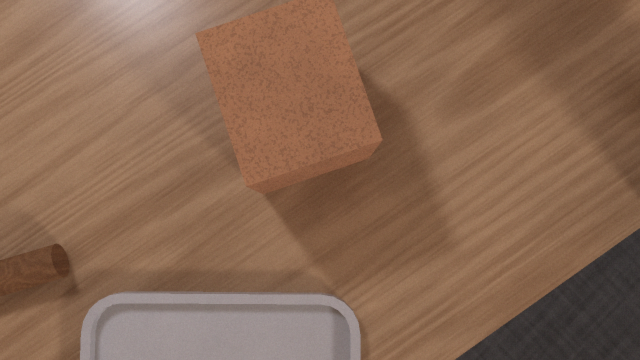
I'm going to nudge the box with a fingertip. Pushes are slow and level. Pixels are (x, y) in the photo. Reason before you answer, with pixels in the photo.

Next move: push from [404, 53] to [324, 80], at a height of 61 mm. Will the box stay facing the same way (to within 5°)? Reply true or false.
Center of mass: [292, 103]
Looking along the push, its line passes 2 mm right of the center of mass.
That leaves almost no lever to turn it.
Answer: true
